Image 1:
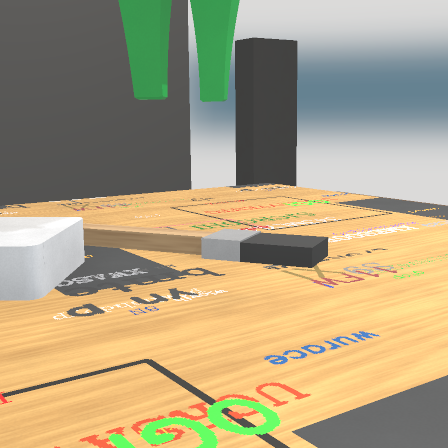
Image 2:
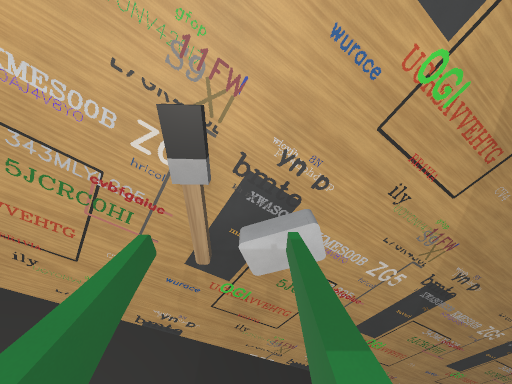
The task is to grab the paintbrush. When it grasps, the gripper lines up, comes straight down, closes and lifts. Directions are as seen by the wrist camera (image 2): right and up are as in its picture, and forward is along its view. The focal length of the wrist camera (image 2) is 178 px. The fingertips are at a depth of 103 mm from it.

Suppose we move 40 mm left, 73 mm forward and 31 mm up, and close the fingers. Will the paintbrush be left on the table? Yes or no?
Yes
